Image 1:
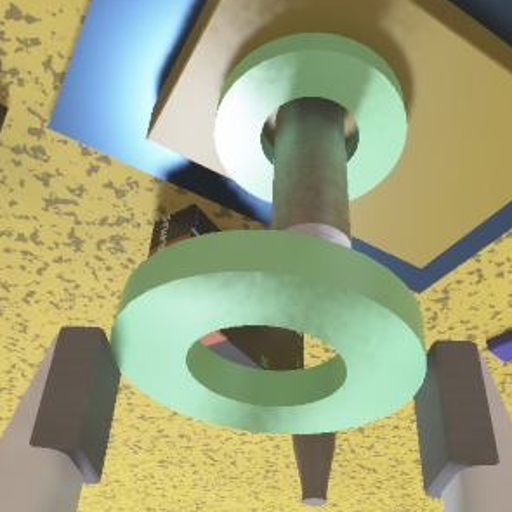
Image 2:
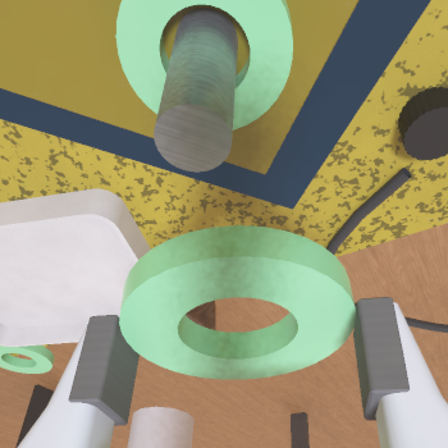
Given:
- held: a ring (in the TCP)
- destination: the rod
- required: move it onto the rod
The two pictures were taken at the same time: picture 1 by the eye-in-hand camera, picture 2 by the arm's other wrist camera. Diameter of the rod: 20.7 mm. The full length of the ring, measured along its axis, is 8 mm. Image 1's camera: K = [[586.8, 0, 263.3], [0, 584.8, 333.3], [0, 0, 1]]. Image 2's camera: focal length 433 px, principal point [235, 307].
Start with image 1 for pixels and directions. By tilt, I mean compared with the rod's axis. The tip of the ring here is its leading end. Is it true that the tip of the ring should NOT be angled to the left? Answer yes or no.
no

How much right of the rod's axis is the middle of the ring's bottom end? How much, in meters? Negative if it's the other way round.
-0.0086

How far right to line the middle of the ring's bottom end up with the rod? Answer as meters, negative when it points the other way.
0.0086

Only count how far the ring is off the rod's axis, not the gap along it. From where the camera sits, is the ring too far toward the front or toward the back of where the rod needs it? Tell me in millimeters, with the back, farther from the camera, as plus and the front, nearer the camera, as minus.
-21.5 mm

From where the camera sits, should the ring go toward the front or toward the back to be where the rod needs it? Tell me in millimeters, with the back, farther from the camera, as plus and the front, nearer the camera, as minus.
+21.5 mm
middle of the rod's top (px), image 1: [310, 251]
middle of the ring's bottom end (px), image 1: [269, 332]
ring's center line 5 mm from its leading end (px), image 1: [267, 354]
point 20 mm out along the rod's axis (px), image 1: [311, 315]
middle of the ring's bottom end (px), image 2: [237, 303]
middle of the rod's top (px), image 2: [192, 140]
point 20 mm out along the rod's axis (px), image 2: [185, 192]
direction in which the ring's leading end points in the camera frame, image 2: [-0.02, -0.83, 0.55]
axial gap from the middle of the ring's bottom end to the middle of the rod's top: 0.0389 m
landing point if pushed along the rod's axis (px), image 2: [241, 196]
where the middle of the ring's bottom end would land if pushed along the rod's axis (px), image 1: [275, 188]

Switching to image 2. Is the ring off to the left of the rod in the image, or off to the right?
It's off to the right.

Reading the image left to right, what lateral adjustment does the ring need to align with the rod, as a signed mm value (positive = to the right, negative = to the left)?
-15.0 mm
